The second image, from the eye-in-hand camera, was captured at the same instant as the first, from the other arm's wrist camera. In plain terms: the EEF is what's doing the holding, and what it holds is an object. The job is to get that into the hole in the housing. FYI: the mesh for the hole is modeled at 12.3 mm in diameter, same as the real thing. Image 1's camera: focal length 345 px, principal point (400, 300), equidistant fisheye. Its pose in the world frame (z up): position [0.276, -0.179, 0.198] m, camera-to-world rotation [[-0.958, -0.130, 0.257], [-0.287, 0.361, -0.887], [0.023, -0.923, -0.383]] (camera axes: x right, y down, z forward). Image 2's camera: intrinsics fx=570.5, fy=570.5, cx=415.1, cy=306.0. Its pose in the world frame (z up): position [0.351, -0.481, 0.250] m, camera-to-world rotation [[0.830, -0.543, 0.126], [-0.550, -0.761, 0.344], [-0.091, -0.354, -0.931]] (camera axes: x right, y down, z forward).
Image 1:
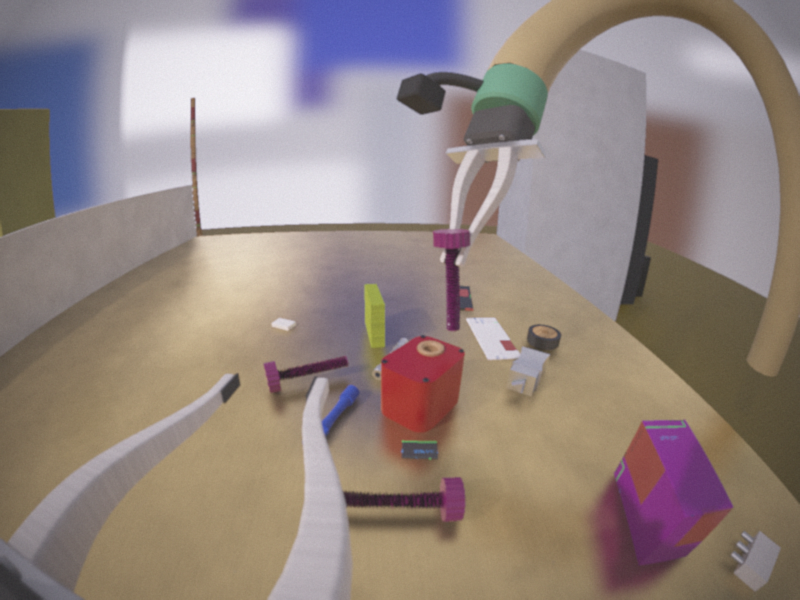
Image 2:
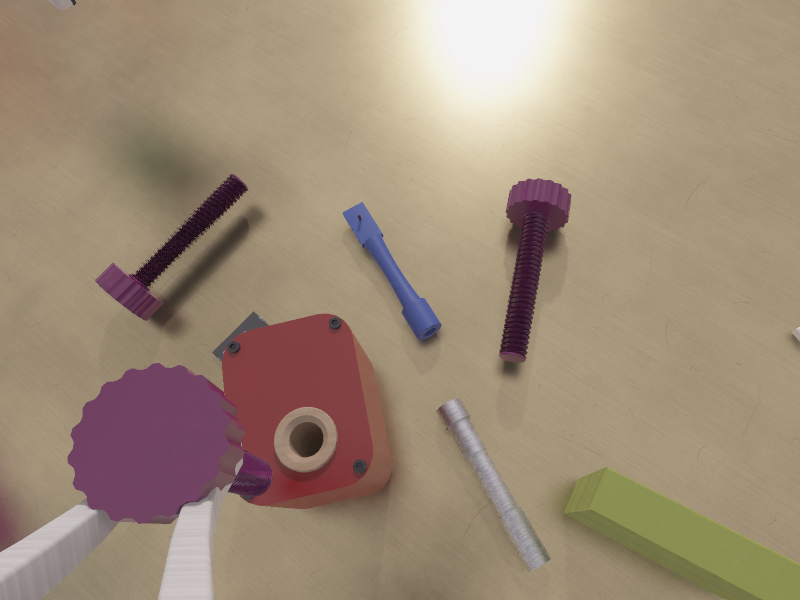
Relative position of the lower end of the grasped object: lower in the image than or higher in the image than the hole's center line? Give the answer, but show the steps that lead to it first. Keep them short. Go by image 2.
Leading end at (254, 477), hole at (304, 438)
Gap along the axis ≈ 16.8 mm
Pushed straight in, it lands at (271, 481)
Its miss has a component of 51.2 px toward the bottom of the picture
Scale that way ≈ 3.06 px/mm
Offset = 51.2 / 3.06 = 16.7 mm
So: Lower

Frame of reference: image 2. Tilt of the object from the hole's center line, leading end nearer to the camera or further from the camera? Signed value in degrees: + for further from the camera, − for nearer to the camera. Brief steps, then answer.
If it were straight, the object would be seen about 21° from end-on
It's seen about 14° from end-on
Its tail end leans 21 - 14 = 7° nearer to the camera, so its leading end points further from the camera
So: +7

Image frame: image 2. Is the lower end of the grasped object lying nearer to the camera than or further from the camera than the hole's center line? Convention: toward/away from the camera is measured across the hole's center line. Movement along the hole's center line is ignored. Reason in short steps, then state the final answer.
Image 2: leading end at (254, 477), hole at (304, 438)
Image 1: leading end at (453, 328), hole at (430, 346)
Let g be the gap along the axis, d the offset away from image 2's camera, and s the offset downward in image 2
s ≈ 16.7 mm
In image 2 it looks 8.2 mm out along the axis: 0.3 g + 0.94 d - 0.13 s = 8.2
In image 1 it looks 16.1 mm out along the axis: 0.87 g - 0.44 d + 0.24 s = 16.1
Solving: g = 16.8 mm, d = 5.7 mm
So: Further

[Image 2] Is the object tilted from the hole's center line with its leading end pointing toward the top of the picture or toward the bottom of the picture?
Down

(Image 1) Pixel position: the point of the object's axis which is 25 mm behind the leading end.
(453, 300)

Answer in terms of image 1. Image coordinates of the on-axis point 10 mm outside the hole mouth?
(431, 336)

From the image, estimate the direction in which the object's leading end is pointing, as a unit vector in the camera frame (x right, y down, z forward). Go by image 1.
[0.06, 0.95, 0.30]

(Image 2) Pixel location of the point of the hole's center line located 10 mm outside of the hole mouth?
(296, 434)

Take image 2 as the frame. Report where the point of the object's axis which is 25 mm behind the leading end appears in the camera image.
(232, 469)

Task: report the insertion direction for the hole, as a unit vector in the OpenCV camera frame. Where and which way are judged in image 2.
[0.09, 0.35, 0.93]

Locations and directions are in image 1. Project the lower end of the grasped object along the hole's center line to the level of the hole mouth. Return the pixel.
(451, 346)

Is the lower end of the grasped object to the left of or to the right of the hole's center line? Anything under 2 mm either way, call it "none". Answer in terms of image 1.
Right

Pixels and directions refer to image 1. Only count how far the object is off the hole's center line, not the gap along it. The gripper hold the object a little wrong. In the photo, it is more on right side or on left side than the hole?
Right side
